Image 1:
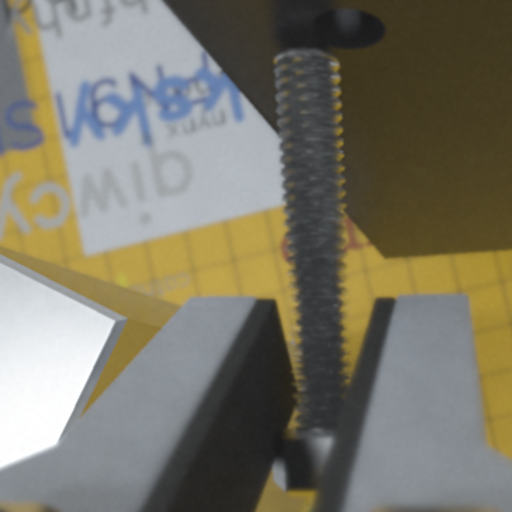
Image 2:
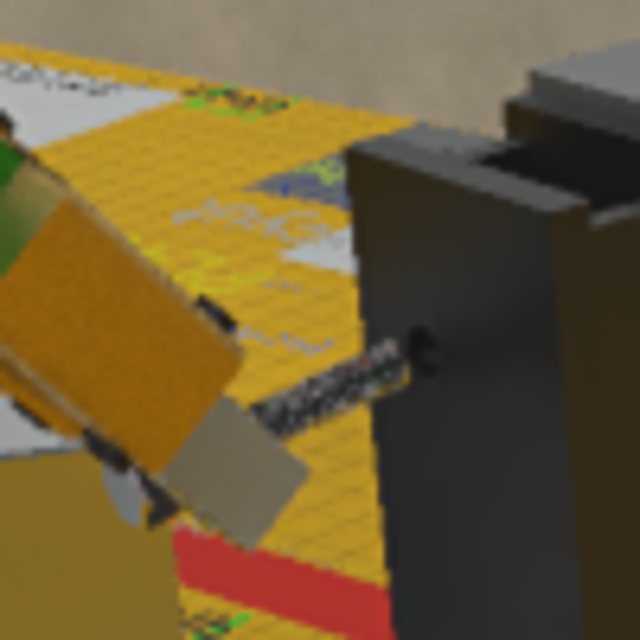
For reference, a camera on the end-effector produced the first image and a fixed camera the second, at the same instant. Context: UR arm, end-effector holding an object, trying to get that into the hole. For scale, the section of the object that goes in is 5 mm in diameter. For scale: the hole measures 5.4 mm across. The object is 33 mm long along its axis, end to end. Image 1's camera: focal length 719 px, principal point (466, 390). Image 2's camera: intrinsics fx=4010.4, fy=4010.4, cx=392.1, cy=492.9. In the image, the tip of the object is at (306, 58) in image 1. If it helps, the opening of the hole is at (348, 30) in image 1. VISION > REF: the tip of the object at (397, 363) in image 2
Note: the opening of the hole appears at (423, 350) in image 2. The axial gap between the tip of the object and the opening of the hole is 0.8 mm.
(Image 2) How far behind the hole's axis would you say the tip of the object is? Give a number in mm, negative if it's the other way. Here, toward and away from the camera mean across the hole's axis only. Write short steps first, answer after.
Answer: Image 2: tip at (397, 363), hole at (423, 350)
Image 1: tip at (306, 58), hole at (348, 30)
Let g be the gap along the axis, d the offset away from image 2's camera, and s the offset downward in image 2
s ≈ 0.4 mm
In image 2 it looks 2.8 mm out along the axis: 0.86 g + 0.52 d = 2.8
In image 1 it looks -3.2 mm across the axis (right is positive): -0.82 d + 0.57 s = -3.2
Solving: g = 0.7 mm, d = 4.2 mm
Answer: 4.2
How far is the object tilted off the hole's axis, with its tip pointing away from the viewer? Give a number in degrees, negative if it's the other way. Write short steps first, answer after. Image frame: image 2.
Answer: If it were straight, the object would be seen about 59° from end-on
It's seen about 64° from end-on
Its rear end leans 64 - 59 = 5° away from the viewer, so its tip points toward the viewer
Answer: -5
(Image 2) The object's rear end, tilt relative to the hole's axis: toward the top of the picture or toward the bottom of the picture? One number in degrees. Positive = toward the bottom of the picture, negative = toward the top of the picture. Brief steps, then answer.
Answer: Tip at (397, 363)
30 mm back along its center line: (145, 480)
If it were straight, that would be at (143, 444)
The difference has a component of 34.7 px toward the bottom of the picture
At about 10.34 px/mm, that's 34.7 / 10.34 = 3.4 mm
Its rear end leans asin(3.4 / 30) = 7° that way, so its tip points toward the top of the picture
Answer: 7
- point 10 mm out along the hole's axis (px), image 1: (354, 166)
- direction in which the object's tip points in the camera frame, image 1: [-0.03, -0.99, -0.09]
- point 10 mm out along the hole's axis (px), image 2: (340, 377)
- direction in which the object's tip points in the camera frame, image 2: [0.82, -0.39, 0.43]
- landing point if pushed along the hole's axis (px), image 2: (404, 361)
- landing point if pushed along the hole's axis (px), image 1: (306, 48)
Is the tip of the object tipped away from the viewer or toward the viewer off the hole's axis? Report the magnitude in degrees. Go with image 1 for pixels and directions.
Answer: toward, 8 degrees
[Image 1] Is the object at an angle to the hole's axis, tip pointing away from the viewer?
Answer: no
